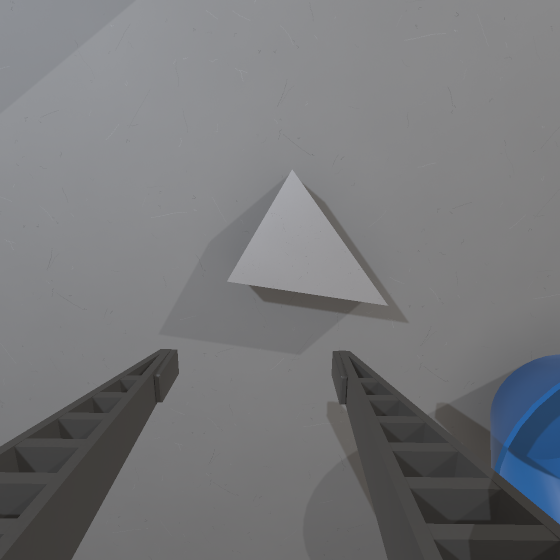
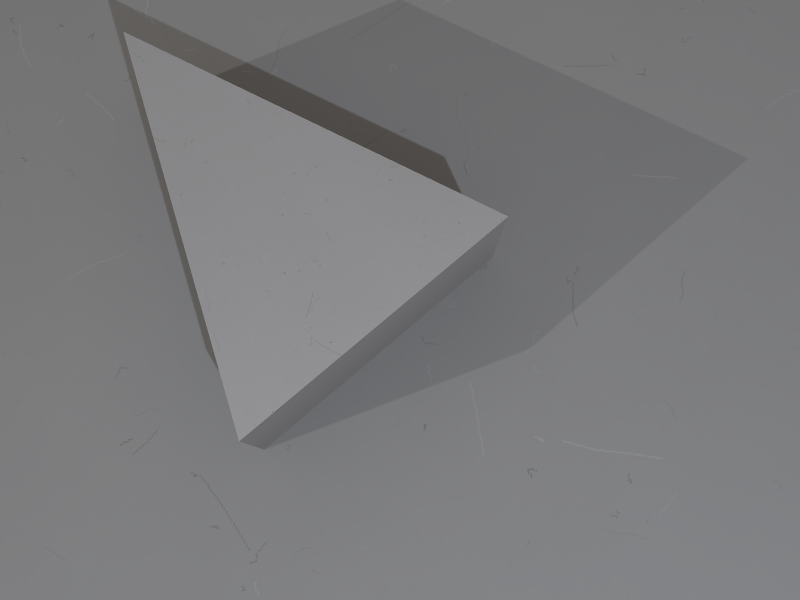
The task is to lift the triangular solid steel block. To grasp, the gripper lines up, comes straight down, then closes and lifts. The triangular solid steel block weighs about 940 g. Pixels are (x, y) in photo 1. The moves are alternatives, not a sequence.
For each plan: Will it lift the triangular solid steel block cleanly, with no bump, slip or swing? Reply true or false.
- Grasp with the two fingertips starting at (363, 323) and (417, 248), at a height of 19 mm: false
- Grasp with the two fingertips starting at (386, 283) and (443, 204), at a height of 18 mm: false
